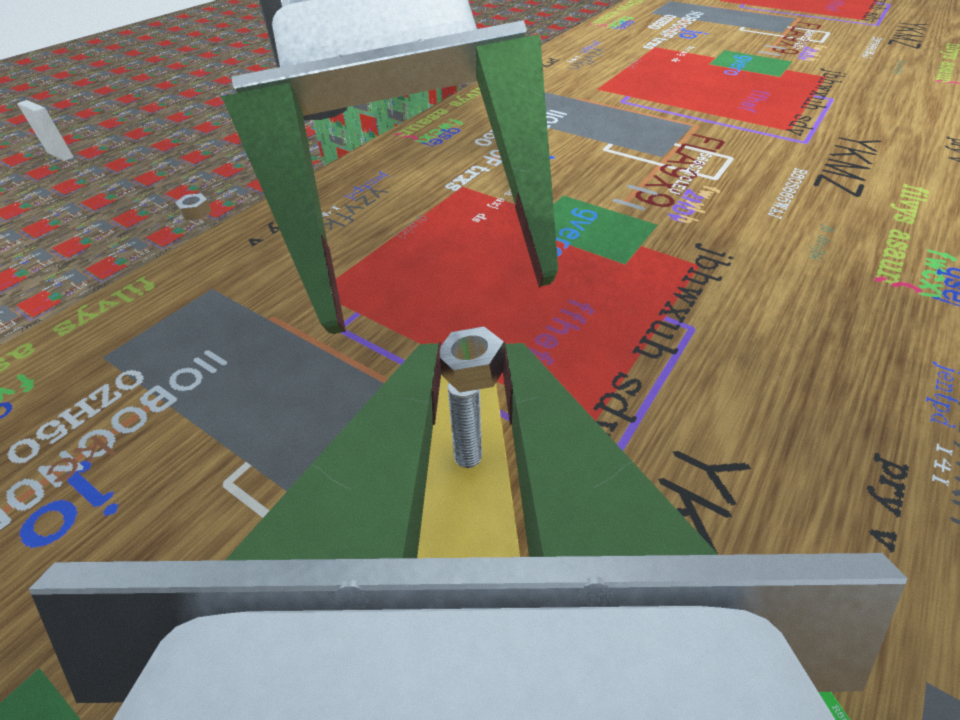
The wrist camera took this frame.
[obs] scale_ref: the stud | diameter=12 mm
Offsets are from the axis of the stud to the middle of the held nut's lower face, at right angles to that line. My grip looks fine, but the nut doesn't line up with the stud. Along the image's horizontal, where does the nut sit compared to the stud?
To the right of it.
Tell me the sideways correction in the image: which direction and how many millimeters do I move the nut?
Left, 4 mm
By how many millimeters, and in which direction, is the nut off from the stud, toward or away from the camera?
8 mm toward the camera
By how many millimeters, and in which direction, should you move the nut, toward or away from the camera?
8 mm away from the camera
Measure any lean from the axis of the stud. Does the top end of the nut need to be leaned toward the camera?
Yes
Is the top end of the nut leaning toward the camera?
No
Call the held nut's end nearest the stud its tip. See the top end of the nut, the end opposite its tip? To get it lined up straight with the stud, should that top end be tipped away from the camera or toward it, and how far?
Toward the camera, 6 degrees.
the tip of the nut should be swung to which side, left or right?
left
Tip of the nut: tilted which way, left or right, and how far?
8° to the right
